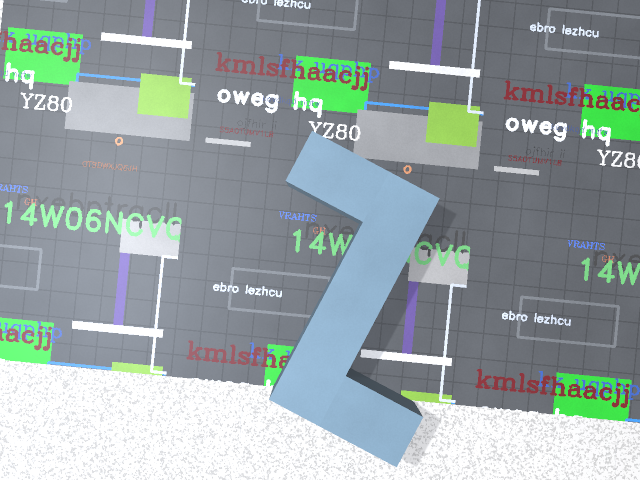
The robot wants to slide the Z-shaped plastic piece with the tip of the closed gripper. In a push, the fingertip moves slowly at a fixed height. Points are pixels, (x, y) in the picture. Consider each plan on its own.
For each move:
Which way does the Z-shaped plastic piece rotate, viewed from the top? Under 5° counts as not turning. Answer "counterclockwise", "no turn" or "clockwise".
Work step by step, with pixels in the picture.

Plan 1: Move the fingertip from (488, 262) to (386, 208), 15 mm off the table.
Center of mass: (352, 296)
Looking along the push, its line passes 51 mm right of the center of mass.
Pushing on the right turns it counterclockwise.
Answer: counterclockwise

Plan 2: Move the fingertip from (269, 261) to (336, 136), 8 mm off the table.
Center of mass: (352, 296)
Looking along the push, its line passes 49 mm left of the center of mass.
Pushing on the left turns it clockwise.
Answer: clockwise

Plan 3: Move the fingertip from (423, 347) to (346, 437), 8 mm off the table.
Center of mass: (352, 296)
Looking along the push, its line passes 49 mm left of the center of mass.
Pushing on the left turns it clockwise.
Answer: clockwise

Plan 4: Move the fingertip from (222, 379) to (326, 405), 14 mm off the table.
Center of mass: (352, 296)
Looking along the push, its line passes 62 mm right of the center of mass.
Pushing on the right turns it counterclockwise.
Answer: counterclockwise

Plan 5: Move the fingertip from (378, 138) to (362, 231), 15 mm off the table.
Center of mass: (352, 296)
Looking along the push, its line passes 1 mm right of the center of mass.
That leaves almost no lever to turn it.
Answer: no turn

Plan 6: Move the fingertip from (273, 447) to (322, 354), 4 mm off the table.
Center of mass: (352, 296)
Looking along the push, its line passes 2 mm right of the center of mass.
That leaves almost no lever to turn it.
Answer: no turn
